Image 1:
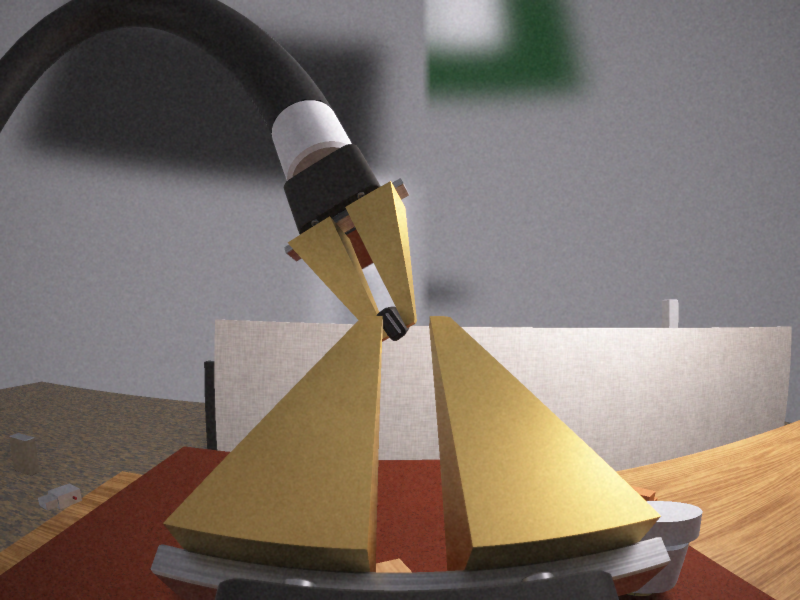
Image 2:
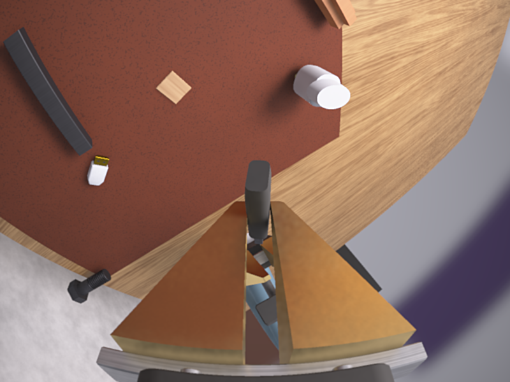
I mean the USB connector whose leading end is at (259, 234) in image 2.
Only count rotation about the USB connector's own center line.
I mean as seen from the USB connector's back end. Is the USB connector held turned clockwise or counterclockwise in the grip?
Clockwise

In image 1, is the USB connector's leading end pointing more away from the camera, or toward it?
Toward

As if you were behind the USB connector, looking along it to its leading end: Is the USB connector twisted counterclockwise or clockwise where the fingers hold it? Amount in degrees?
7.1 deg clockwise
